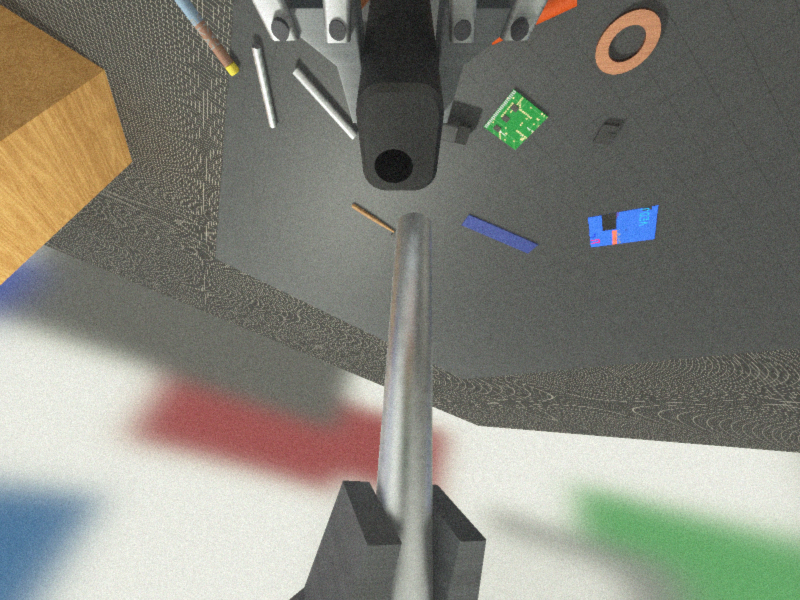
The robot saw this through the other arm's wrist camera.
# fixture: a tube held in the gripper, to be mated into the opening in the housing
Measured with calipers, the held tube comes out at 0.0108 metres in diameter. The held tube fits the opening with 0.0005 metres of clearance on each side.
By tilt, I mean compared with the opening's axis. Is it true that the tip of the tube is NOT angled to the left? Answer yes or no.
yes

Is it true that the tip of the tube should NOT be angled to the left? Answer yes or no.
no

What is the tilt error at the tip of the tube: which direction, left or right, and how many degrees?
Right, 3°

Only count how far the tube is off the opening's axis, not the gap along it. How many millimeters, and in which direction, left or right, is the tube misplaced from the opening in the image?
6 mm, right

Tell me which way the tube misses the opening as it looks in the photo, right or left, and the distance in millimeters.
Right, 6 millimeters

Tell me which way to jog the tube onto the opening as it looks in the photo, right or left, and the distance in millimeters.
Left, 6 millimeters

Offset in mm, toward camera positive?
-10 mm
